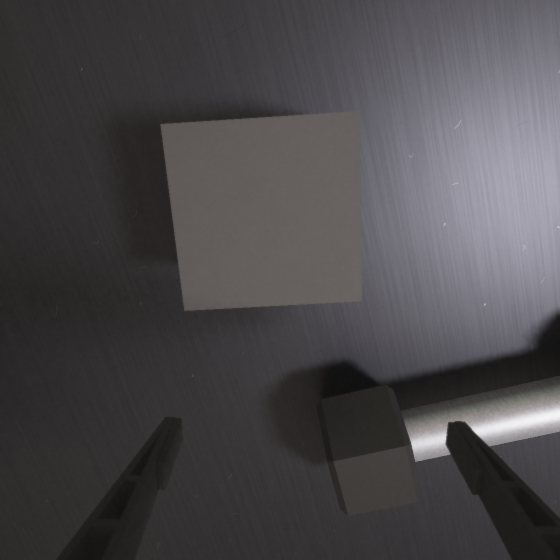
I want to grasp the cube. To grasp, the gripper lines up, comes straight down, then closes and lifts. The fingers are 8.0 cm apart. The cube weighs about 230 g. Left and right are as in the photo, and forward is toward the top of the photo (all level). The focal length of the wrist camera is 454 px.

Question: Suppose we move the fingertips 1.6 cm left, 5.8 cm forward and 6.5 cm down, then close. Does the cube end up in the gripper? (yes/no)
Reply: yes
